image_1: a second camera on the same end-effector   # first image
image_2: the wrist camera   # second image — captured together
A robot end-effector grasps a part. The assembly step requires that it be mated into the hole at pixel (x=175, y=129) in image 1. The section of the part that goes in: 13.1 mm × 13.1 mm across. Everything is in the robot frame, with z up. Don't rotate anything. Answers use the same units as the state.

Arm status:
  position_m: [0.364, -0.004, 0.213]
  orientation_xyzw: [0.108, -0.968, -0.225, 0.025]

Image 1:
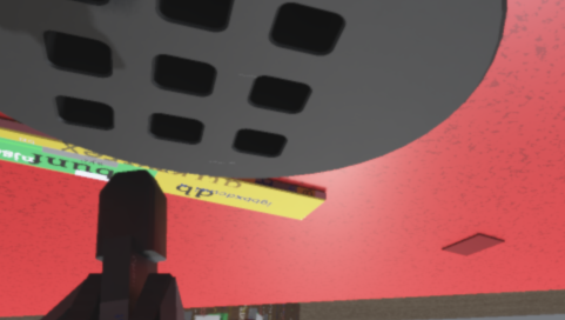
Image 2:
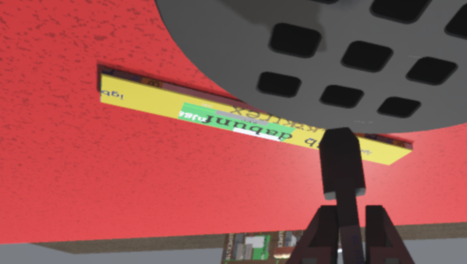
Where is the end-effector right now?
[0.364, -0.004, 0.213]

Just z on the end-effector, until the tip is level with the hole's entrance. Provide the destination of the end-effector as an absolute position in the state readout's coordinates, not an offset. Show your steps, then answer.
Now at [0.364, -0.004, 0.213]
Move by [0.000, 0.000, -0.026]
x: 0.364 + 0.000 = 0.364
y: -0.004 + 0.000 = -0.004
z: 0.213 - 0.026 = 0.187
Answer: [0.364, -0.004, 0.187]
